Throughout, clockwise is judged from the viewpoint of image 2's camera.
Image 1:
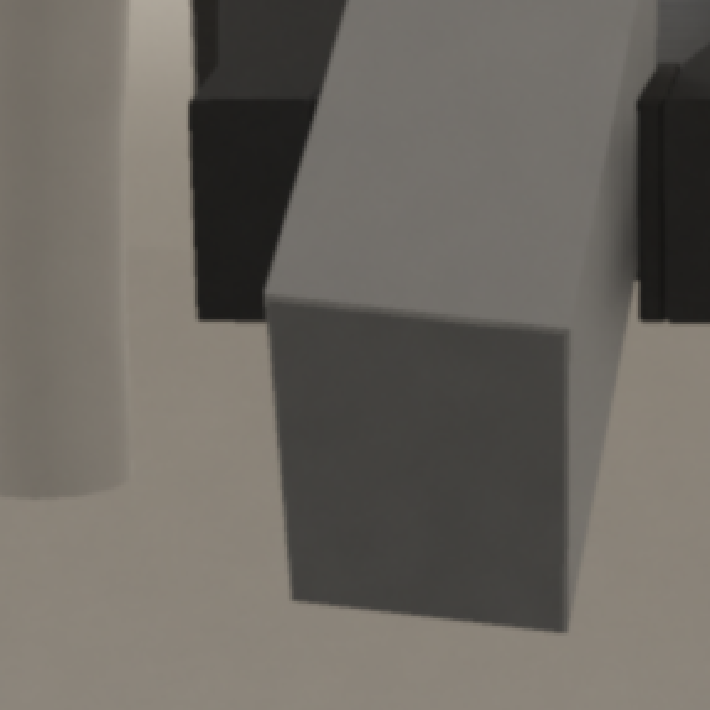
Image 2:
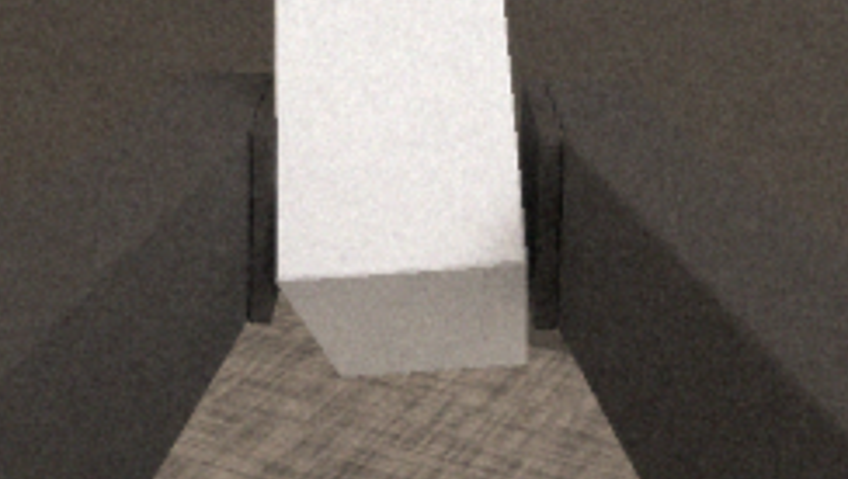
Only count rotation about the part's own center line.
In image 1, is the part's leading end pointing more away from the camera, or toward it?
Toward
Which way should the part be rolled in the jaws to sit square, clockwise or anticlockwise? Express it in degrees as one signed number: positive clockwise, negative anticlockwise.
4
